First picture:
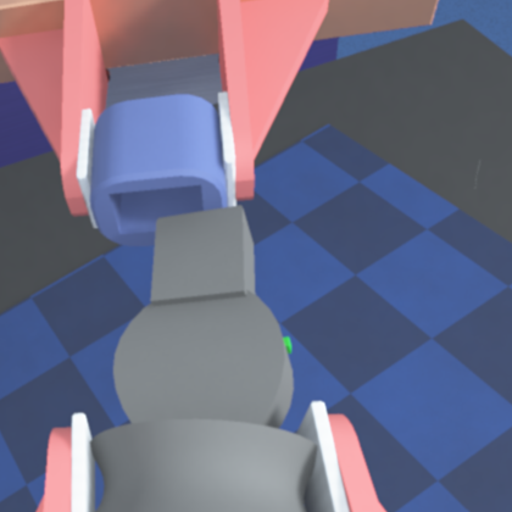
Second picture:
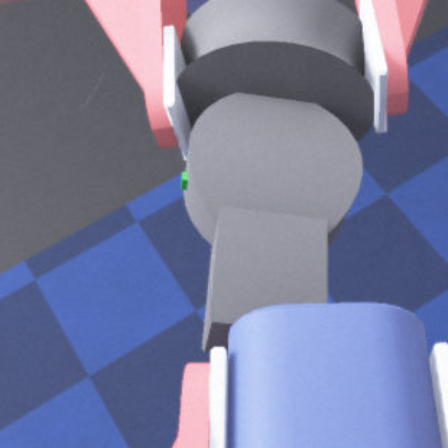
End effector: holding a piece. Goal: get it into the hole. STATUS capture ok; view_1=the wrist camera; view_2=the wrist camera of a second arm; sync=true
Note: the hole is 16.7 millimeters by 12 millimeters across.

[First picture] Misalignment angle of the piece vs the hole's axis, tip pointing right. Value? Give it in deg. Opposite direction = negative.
4
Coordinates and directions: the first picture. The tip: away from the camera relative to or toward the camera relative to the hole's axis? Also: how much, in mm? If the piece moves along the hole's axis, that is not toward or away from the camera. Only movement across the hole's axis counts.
5.1 mm away
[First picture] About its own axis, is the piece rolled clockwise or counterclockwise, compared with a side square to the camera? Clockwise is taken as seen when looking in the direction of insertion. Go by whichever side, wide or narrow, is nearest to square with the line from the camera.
counterclockwise
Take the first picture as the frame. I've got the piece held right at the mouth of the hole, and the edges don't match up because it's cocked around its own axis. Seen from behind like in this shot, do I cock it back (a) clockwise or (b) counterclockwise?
a
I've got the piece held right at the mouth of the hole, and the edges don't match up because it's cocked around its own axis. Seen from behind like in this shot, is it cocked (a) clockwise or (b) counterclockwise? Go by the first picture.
b
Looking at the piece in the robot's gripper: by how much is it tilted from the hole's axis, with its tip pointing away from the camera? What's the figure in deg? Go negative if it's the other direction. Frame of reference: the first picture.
0
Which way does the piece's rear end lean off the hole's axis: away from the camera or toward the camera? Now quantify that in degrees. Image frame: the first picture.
0°
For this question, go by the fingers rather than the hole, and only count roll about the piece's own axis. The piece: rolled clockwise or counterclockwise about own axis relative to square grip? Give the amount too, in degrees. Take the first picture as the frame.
17° counterclockwise
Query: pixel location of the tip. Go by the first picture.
(205, 229)
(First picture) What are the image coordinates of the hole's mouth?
(158, 210)
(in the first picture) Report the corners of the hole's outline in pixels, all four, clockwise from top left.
(108, 194), (201, 184), (204, 226), (120, 234)
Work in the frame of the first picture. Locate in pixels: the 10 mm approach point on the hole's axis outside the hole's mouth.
(158, 254)
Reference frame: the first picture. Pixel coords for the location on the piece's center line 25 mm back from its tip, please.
(203, 345)
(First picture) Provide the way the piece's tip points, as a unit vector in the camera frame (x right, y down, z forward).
[0.09, -0.85, 0.52]
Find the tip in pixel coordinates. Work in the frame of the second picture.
(261, 343)
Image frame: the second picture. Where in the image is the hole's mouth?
(324, 332)
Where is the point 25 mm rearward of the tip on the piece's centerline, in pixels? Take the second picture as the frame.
(269, 198)
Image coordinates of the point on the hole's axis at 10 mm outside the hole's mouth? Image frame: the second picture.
(319, 267)
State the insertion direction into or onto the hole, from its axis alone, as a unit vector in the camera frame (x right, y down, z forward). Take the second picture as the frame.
[0.00, 0.84, -0.55]
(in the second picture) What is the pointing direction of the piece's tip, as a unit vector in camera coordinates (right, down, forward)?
[-0.07, 0.84, -0.54]
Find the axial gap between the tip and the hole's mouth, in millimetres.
0.9
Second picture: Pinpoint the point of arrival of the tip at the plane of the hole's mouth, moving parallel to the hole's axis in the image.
(261, 350)
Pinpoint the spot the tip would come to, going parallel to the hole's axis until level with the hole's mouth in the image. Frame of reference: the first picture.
(205, 225)
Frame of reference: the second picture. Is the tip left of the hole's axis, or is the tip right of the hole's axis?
left
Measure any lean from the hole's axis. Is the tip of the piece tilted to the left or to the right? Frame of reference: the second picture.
The tip is tilted to the left.
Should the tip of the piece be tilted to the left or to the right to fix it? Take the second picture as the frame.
The tip should be tilted to the right.
